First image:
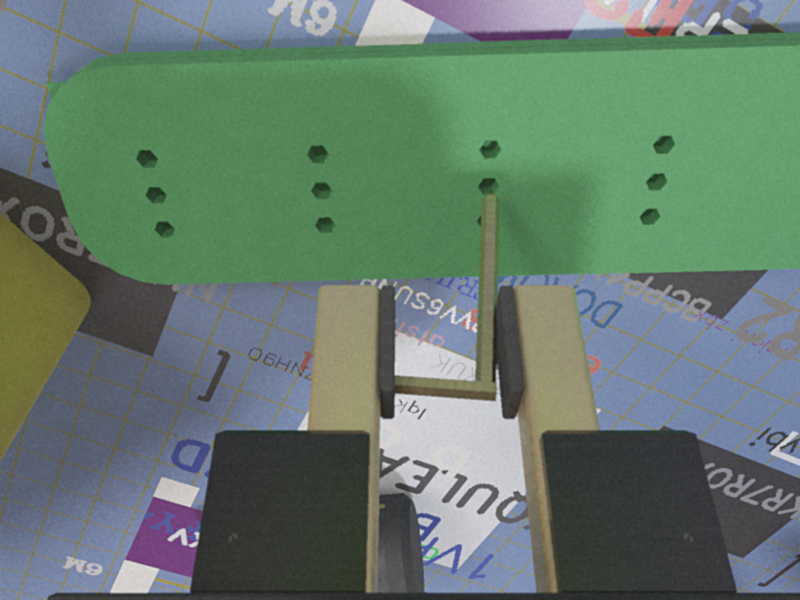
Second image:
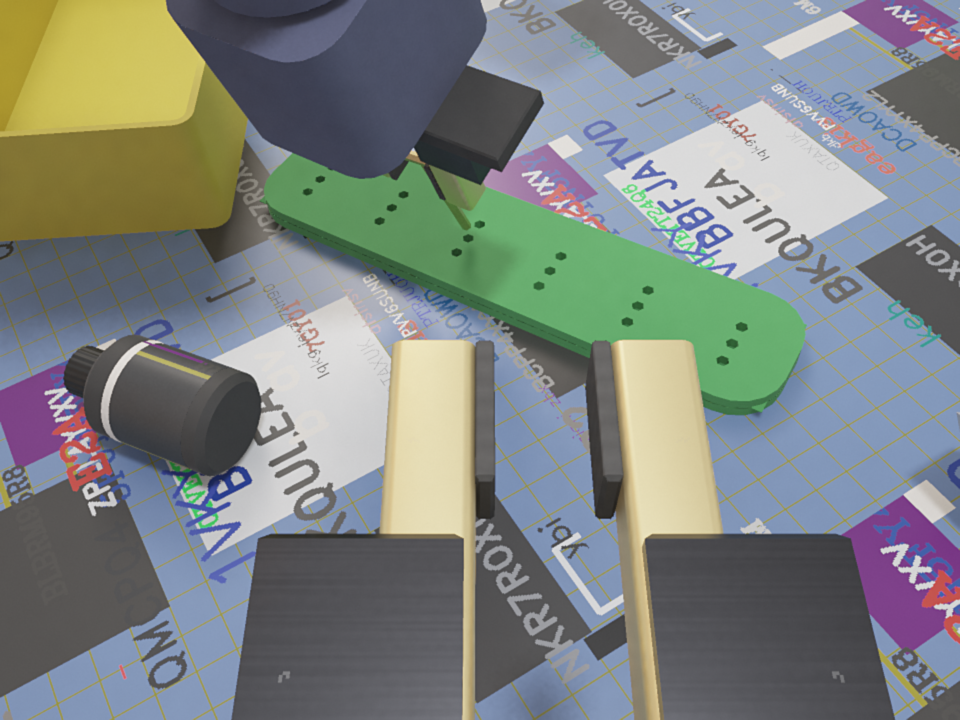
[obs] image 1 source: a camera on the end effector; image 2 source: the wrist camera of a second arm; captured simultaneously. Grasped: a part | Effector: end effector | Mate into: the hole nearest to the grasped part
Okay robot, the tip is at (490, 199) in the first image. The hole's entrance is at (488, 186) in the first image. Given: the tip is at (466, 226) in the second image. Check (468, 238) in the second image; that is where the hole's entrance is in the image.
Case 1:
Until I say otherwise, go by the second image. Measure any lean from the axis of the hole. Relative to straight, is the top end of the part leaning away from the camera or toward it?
It leans 12.3 degrees toward the camera.

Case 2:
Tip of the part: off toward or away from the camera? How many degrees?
Away, 12.3°

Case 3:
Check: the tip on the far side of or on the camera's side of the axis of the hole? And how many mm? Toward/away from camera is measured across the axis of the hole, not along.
far side, 0.2 mm

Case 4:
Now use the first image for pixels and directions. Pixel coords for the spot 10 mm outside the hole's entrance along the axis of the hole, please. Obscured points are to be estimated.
(494, 213)

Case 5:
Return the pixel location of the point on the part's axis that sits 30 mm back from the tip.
(486, 348)

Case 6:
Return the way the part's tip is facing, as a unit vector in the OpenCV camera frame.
[0.09, -0.82, 0.57]

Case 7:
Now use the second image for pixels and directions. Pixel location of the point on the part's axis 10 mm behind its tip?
(456, 210)

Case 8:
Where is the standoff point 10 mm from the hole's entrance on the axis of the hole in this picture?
(465, 215)

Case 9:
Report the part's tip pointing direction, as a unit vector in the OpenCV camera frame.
[0.31, 0.38, 0.87]

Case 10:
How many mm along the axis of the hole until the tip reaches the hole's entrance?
5.0 mm

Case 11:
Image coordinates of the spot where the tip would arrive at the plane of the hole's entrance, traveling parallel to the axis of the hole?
(468, 237)

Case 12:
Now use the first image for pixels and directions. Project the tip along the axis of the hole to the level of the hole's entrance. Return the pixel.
(487, 185)

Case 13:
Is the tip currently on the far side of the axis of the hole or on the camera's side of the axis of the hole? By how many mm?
camera's side, 0.1 mm
